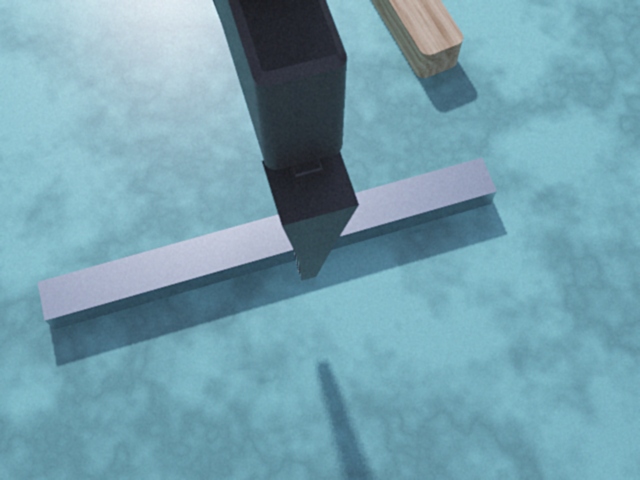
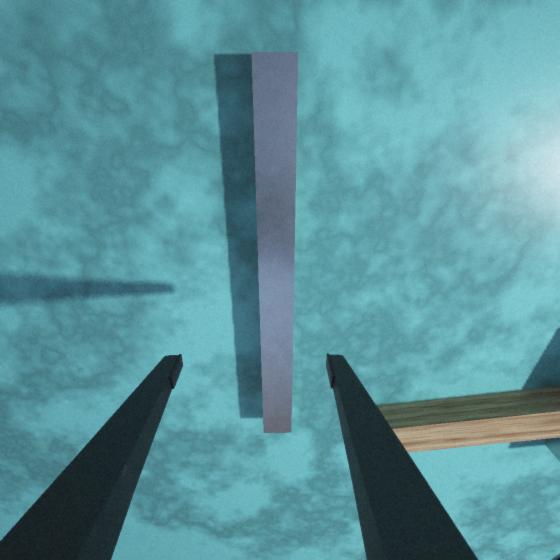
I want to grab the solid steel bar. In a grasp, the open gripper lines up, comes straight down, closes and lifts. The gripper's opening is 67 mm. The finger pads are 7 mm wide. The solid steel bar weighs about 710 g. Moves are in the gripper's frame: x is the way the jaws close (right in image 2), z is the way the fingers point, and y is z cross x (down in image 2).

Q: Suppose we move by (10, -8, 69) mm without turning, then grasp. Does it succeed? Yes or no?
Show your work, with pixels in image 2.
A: Open fingertips: (223, 282) and (326, 282)
Their height above the table: 9 mm
Way in: clear.
The fingers overlap it by 8 mm from their tips.
Width at the pads: 21 mm
Once gripped, the pads press on it head-on.
Weight: about 710 g
Center of mass: (276, 284), 2 mm horizontally from the middle of where it's gripped
The pads can hold that.
Answer: Yes

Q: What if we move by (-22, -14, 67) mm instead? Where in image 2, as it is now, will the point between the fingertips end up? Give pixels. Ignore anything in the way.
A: (225, 274)

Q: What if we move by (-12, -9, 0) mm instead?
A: (226, 344)

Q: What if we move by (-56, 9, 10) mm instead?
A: (145, 362)

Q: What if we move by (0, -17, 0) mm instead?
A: (253, 328)
